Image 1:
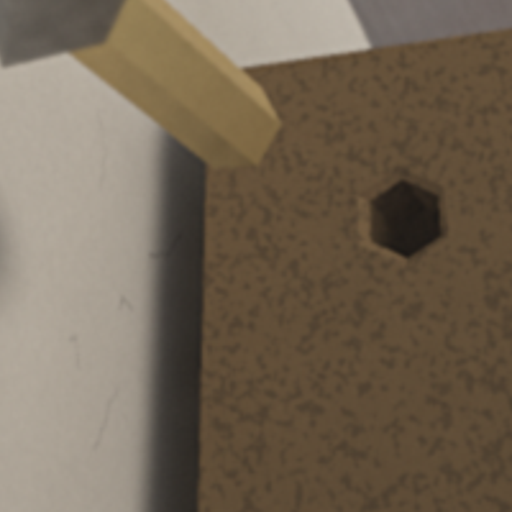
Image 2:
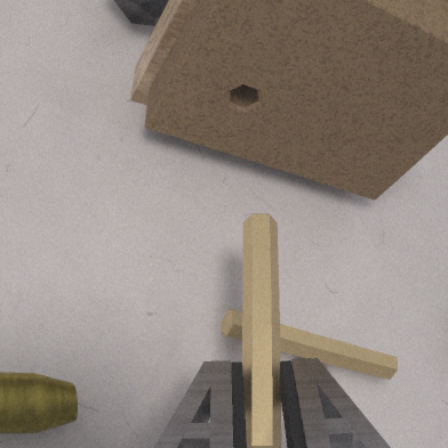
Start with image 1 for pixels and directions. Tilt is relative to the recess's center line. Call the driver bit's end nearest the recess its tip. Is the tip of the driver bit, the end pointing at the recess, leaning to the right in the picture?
Yes
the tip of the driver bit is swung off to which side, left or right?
right
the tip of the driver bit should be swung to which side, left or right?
left
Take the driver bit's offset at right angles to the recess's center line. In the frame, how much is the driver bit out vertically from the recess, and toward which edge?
4 mm, toward the bottom edge
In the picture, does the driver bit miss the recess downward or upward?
It misses downward in the picture.
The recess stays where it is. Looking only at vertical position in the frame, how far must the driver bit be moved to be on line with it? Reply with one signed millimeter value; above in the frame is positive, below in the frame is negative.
+4 mm
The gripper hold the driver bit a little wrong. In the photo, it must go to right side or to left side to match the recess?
Right side
